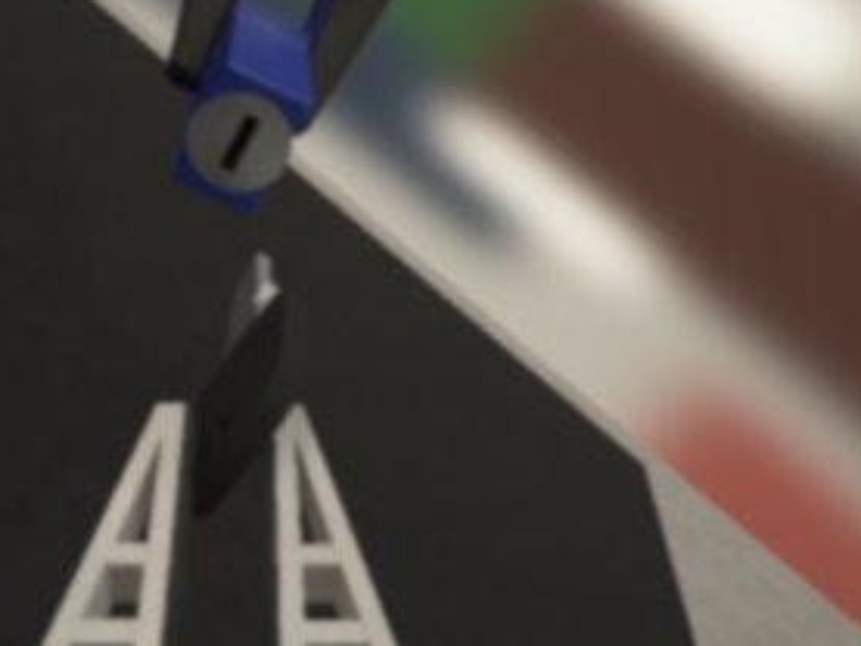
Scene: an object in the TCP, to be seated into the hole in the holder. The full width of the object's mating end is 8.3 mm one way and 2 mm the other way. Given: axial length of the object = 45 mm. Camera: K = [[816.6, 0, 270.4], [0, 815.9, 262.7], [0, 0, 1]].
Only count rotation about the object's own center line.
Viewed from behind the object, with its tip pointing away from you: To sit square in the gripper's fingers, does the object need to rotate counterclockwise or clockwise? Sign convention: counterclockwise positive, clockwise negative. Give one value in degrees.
31.7
